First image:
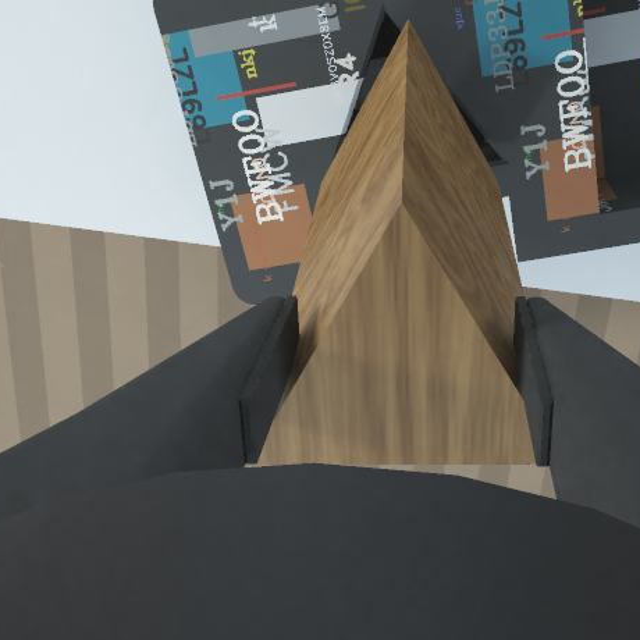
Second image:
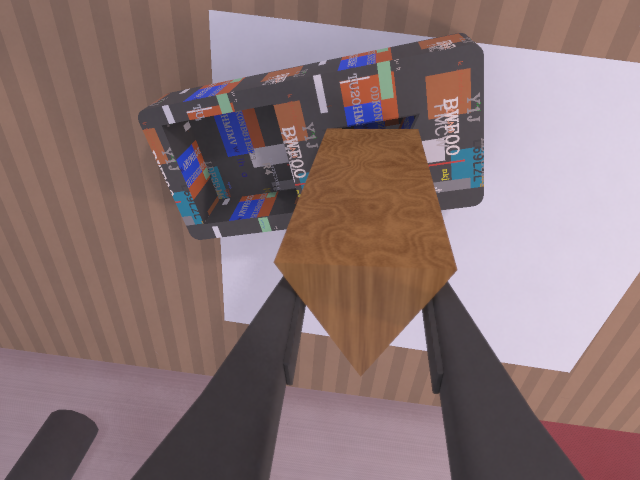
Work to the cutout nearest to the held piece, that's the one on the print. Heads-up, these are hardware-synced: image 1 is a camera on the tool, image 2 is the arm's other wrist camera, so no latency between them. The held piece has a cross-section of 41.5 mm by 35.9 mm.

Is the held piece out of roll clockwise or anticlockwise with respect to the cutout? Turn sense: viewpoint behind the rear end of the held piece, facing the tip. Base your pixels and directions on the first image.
Clockwise
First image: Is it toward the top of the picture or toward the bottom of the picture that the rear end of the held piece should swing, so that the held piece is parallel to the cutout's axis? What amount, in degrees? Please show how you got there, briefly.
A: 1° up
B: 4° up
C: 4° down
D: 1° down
Tip at (409, 130)
50 mm back along its center line: (407, 208)
If it were straight, that would be at (404, 189)
The difference has a component of 18.9 px toward the bottom of the picture
At about 5.44 px/mm, that's 18.9 / 5.44 = 3.5 mm
Its rear end leans asin(3.5 / 50) = 4° that way, so its tip points toward the top of the picture
Answer: B
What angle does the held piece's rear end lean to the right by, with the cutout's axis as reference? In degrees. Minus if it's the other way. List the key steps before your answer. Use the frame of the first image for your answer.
Tip at (409, 130)
50 mm back along its center line: (407, 208)
If it were straight, that would be at (404, 189)
The difference has a component of 3.5 px to the right
At about 5.52 px/mm, that's 3.5 / 5.52 = 0.6 mm
Its rear end leans asin(0.6 / 50) = 1° that way, so its tip points to the left
Answer: 1
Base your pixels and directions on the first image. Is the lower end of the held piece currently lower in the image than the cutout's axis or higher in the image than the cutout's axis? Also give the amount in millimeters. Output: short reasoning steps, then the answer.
Tip at (409, 130), cutout at (404, 124)
Gap along the axis ≈ 7.1 mm
Pushed straight in, it lands at (409, 124)
Its miss has a component of 0.2 px toward the bottom of the picture
Scale that way ≈ 4.36 px/mm
Offset = 0.2 / 4.36 = 0.0 mm
Answer: 0.0 mm
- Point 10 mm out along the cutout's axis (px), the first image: (403, 133)
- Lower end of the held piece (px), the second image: (371, 154)
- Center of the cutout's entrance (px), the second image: (373, 148)
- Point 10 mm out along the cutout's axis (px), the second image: (373, 156)
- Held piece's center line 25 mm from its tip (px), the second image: (370, 173)
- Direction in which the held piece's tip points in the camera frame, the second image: [0.12, -0.50, 0.85]
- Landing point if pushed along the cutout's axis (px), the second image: (371, 148)
